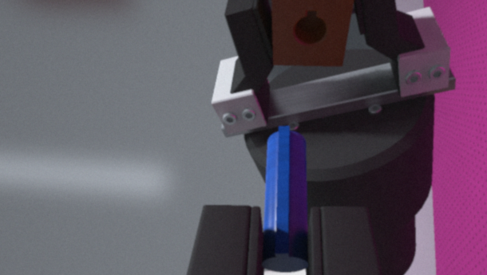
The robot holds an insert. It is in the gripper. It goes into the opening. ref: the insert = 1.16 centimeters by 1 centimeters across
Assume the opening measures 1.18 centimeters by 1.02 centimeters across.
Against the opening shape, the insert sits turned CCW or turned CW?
CCW

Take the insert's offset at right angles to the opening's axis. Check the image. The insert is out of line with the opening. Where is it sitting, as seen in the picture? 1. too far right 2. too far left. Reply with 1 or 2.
2

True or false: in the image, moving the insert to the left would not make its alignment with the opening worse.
False

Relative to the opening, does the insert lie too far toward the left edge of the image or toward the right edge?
It lies too far toward the left edge.
